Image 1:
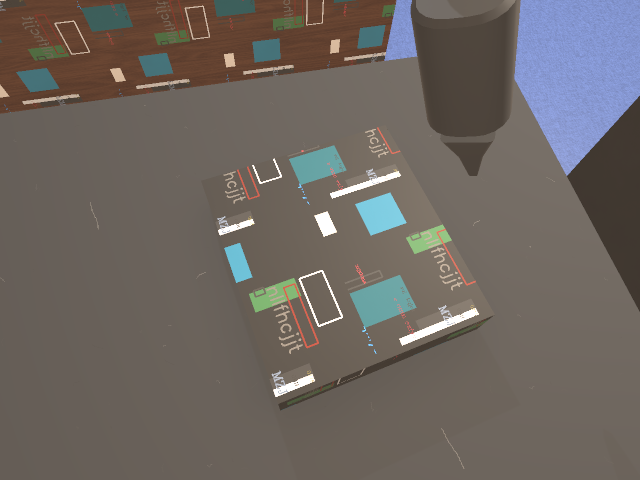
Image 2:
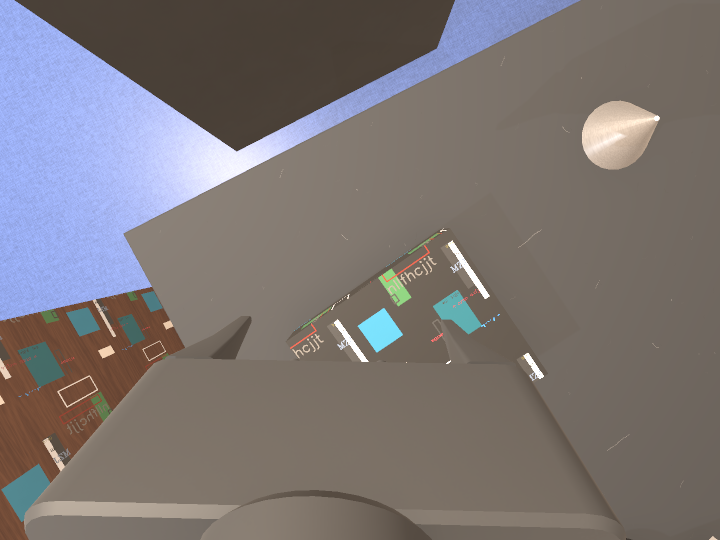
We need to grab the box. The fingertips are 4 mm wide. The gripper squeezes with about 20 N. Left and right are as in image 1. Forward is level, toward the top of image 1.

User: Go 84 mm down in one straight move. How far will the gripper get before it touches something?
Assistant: All the way
